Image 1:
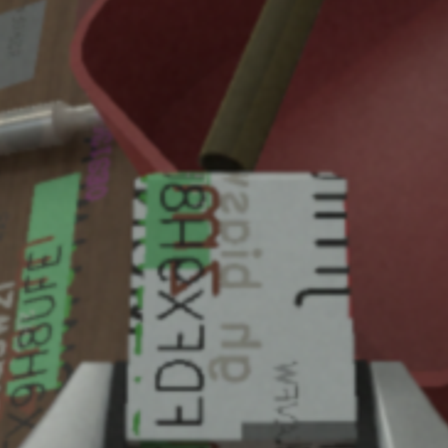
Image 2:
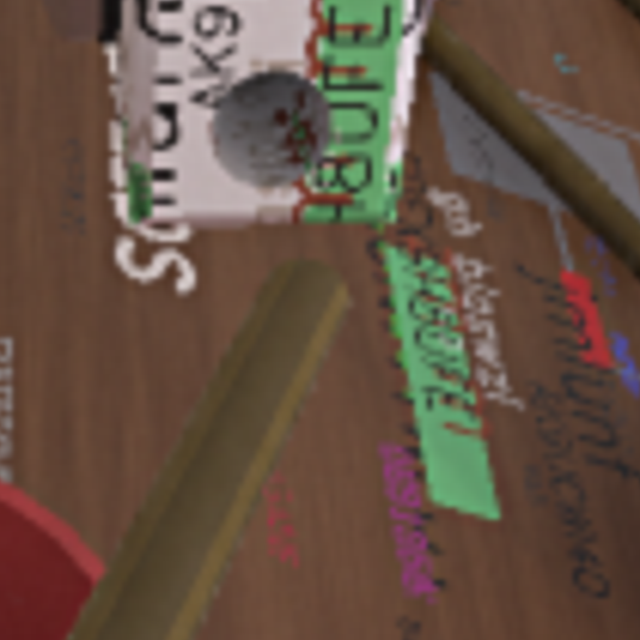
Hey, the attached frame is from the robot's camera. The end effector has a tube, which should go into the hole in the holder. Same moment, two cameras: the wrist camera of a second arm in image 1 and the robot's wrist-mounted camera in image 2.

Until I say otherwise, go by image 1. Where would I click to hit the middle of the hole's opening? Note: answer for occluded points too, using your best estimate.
(241, 220)
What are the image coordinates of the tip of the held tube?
(224, 168)
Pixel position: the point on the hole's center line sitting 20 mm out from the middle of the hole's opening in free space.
(240, 77)
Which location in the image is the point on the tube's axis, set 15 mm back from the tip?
(263, 76)
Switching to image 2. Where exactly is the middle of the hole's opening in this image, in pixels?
(271, 130)
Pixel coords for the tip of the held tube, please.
(305, 298)
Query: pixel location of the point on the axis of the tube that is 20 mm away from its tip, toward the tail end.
(242, 421)
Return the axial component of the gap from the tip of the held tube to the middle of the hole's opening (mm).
12
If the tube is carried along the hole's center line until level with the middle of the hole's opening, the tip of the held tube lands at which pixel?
(287, 233)
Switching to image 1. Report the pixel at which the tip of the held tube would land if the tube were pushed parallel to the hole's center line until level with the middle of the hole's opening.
(224, 255)
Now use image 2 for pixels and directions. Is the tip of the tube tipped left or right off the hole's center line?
right
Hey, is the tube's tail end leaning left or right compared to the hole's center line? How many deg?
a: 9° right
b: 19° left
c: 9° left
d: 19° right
b
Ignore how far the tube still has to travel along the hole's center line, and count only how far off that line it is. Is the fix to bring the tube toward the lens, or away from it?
Toward the lens, 9 mm.
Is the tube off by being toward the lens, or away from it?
Away from the lens, 9 mm.
